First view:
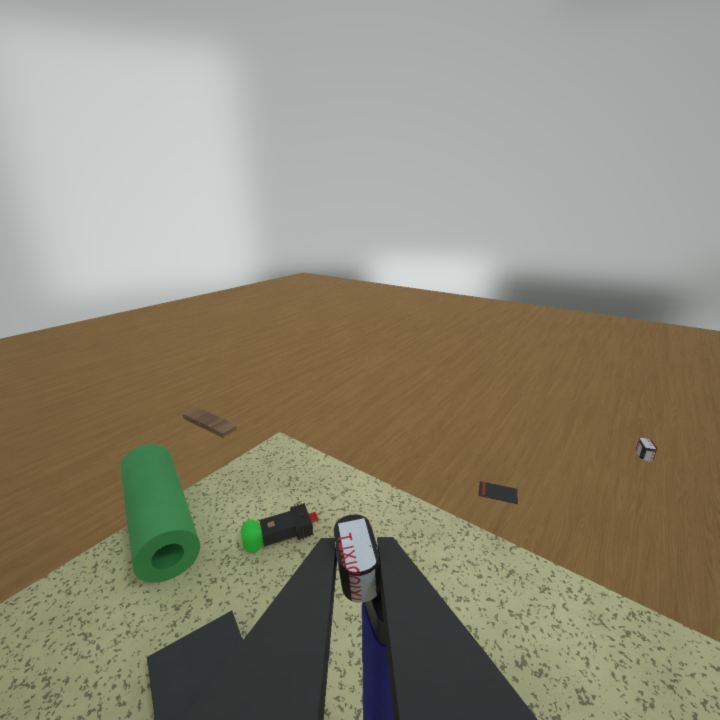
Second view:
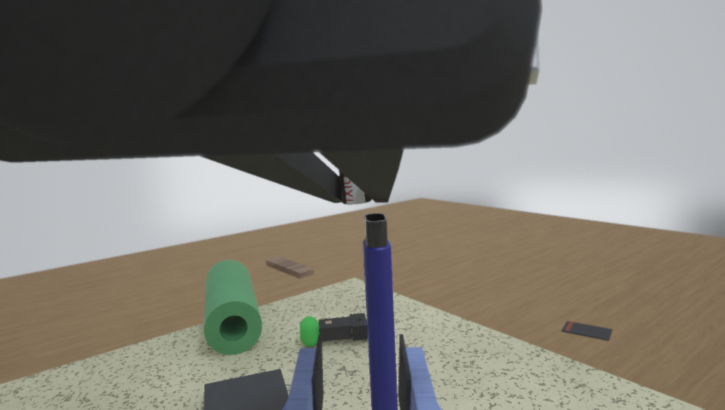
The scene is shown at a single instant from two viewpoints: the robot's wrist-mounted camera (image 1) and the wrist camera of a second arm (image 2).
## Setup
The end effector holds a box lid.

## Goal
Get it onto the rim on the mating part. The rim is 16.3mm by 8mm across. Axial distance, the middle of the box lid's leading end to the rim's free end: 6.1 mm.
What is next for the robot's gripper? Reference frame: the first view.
Tilt the box lid's rear end 3° right, pivoting on its bottom. Turn it 7° counterclockwise, as seen from its rear end. Move the box lid 7.6 mm right and 3.2 mm toward the camera. Then push it straight on.
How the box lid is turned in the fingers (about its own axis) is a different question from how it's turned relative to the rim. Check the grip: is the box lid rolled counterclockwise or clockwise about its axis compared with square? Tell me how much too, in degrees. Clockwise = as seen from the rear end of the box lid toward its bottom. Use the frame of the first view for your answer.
11° counterclockwise
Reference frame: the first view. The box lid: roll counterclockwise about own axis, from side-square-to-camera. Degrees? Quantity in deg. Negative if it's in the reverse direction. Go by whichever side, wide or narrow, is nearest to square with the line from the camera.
7
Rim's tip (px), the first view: (383, 595)
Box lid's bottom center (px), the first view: (358, 571)
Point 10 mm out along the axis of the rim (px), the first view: (383, 572)
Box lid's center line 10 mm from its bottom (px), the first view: (356, 547)
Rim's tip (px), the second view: (375, 217)
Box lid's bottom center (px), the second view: (358, 200)
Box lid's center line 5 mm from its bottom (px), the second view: (356, 187)
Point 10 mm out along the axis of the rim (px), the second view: (374, 191)
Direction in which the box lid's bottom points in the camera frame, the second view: [0.10, 0.98, 0.18]
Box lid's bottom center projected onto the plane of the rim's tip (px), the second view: (358, 215)
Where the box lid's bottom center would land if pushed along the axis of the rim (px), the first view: (358, 585)
